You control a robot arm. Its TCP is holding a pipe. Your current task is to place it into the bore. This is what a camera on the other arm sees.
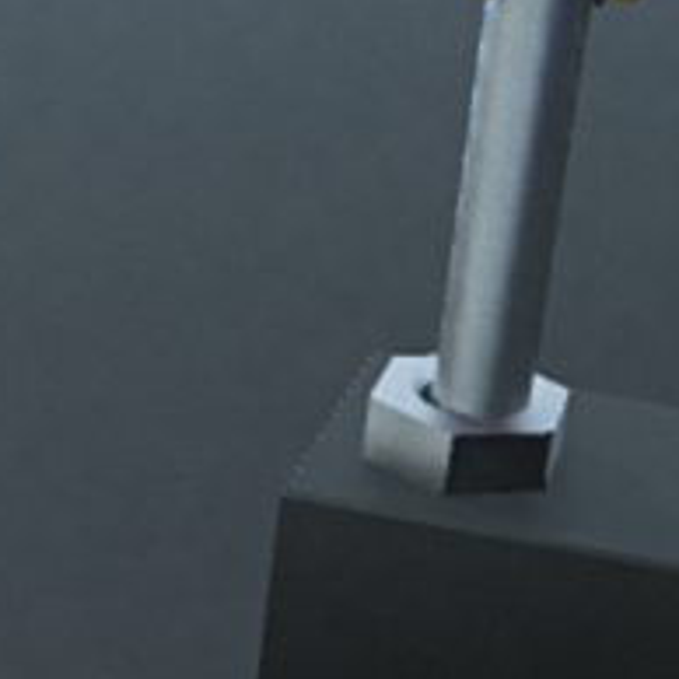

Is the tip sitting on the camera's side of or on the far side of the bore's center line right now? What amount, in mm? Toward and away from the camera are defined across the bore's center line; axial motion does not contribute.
camera's side, 3.4 mm
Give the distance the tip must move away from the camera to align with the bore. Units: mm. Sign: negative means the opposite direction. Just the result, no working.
3.4
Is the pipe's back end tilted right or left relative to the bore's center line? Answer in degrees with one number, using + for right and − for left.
-1
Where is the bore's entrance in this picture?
(472, 393)
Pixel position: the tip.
(481, 396)
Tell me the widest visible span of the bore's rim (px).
105 px
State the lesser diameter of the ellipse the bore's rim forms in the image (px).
42 px
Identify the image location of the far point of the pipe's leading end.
(484, 376)
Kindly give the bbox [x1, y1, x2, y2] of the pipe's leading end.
[432, 375, 530, 417]
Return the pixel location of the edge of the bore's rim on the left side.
(420, 385)
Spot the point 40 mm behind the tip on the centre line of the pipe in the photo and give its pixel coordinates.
(527, 81)
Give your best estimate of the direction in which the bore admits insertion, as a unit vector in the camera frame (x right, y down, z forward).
[-0.19, 0.93, 0.31]
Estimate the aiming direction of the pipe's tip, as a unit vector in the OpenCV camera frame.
[-0.18, 0.93, 0.31]
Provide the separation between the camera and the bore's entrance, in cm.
27.9 cm
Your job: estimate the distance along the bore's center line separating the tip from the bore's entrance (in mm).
1.3 mm
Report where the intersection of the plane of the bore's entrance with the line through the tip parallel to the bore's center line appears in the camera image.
(480, 405)
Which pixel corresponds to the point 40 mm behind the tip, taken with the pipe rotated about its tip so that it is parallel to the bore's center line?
(530, 82)
